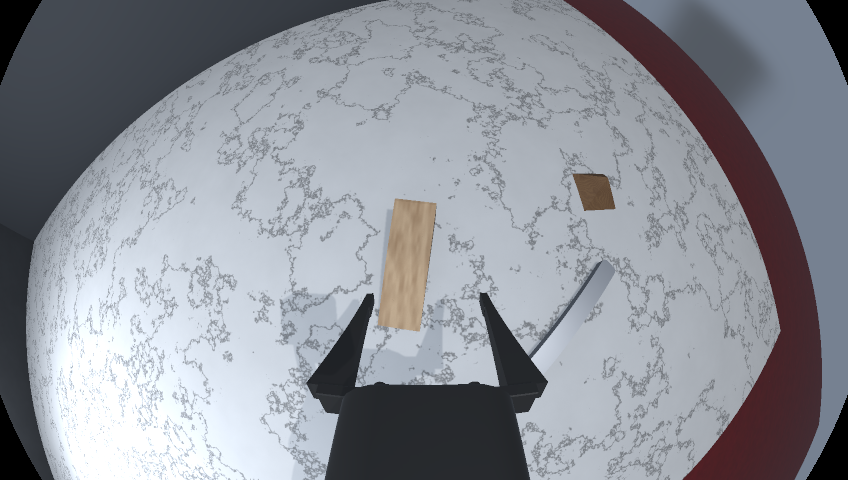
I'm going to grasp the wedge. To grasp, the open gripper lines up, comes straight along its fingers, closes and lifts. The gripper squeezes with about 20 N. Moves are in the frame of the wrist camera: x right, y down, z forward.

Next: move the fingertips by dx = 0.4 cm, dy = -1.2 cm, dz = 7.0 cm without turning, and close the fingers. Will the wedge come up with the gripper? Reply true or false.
false

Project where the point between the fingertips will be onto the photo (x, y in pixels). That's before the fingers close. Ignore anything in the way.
(430, 267)
